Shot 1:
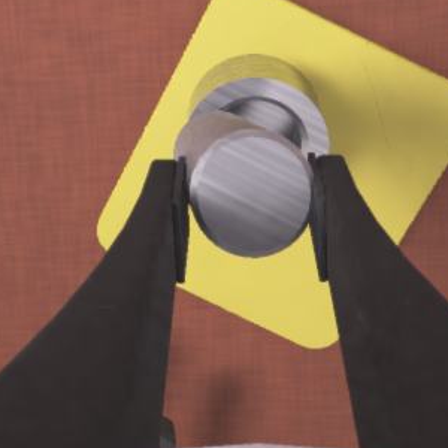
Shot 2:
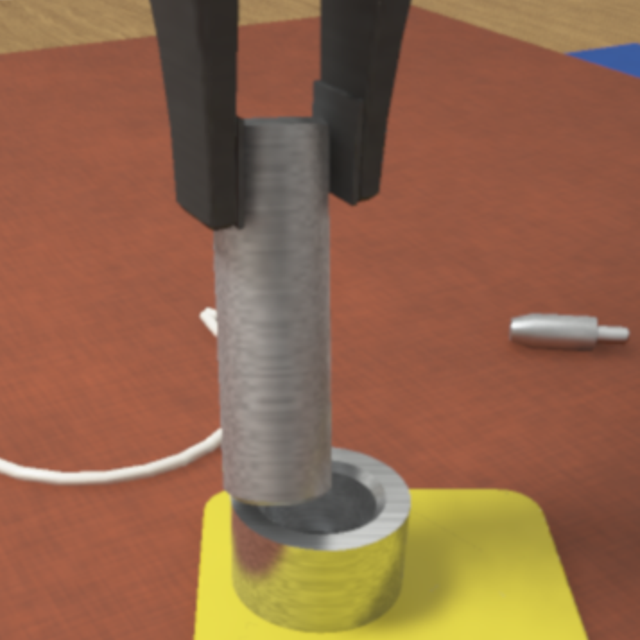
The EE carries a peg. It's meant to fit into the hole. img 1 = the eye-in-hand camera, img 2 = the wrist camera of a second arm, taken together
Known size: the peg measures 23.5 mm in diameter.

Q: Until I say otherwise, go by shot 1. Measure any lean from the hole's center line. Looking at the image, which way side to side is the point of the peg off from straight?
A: Left
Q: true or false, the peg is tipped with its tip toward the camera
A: false
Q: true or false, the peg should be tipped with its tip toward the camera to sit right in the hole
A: true
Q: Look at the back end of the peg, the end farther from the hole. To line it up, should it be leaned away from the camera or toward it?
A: Away
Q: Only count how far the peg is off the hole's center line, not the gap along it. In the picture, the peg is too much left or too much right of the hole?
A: Too much left
